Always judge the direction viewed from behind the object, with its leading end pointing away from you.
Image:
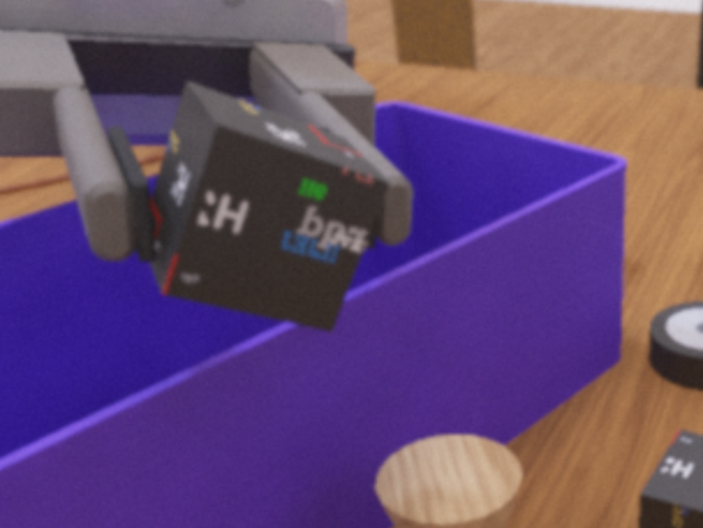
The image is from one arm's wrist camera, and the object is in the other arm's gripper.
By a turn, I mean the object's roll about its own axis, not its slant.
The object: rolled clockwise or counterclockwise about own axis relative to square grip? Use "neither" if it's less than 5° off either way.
counterclockwise
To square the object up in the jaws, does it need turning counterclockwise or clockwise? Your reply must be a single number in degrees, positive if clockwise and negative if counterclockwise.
+20
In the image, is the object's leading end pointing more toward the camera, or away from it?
toward
